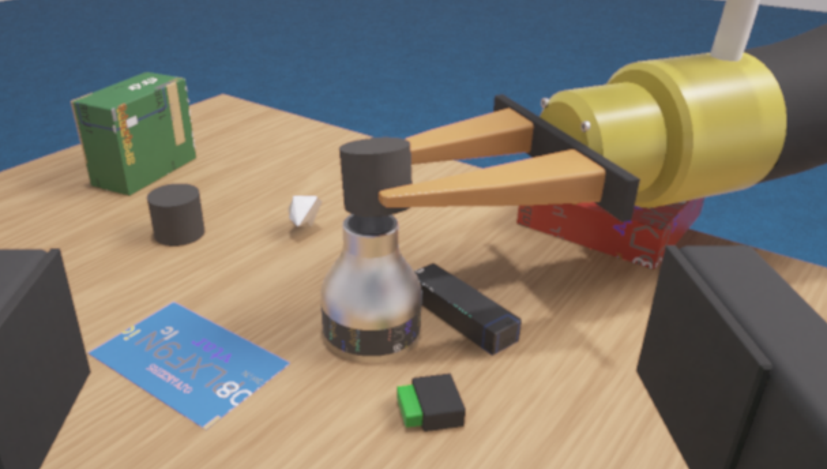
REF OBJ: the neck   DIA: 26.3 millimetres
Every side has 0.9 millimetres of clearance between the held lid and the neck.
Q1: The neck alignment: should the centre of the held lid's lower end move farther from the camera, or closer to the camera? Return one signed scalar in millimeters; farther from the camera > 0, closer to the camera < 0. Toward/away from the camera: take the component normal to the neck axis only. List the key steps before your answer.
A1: Leading end at (378, 205), neck at (370, 222)
Gap along the axis ≈ 8.0 mm
Pushed straight on, it lands at (378, 221)
Its miss has a component of 1.4 px farther from the camera
Scale that way ≈ 1.04 px/mm
Offset = 1.4 / 1.04 = 1.3 mm
Answer: -1.3
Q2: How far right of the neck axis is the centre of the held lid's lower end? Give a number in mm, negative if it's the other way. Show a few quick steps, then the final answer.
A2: Leading end at (378, 205), neck at (370, 222)
Gap along the axis ≈ 8.0 mm
Pushed straight on, it lands at (378, 221)
Its miss has a component of 8.0 px right
Scale that way ≈ 2.15 px/mm
Offset = 8.0 / 2.15 = 3.7 mm
Answer: 3.7
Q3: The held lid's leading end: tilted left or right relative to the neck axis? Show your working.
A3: Leading end at (378, 205)
20 mm back along its center line: (375, 163)
If it were straight, that would be at (378, 165)
The difference has a component of 2.9 px left
At about 2.23 px/mm, that's 2.9 / 2.23 = 1.3 mm
Its back end leans asin(1.3 / 20) = 4° that way, so its leading end points right
Answer: right
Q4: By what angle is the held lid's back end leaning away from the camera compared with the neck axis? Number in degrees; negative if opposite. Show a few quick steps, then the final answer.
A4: If it were straight, the held lid would be seen about 62° from end-on
It's seen about 72° from end-on
Its back end leans 72 - 62 = 10° farther from the camera, so its leading end points closer to the camera
Answer: 10
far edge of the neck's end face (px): (370, 209)
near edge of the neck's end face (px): (370, 236)
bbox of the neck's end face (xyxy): [343, 209, 397, 236]
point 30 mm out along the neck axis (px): (370, 163)
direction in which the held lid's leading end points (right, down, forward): [0.08, 0.93, 0.36]
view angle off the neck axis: 61 deg
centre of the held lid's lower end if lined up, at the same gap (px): (370, 207)
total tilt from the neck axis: 11 deg
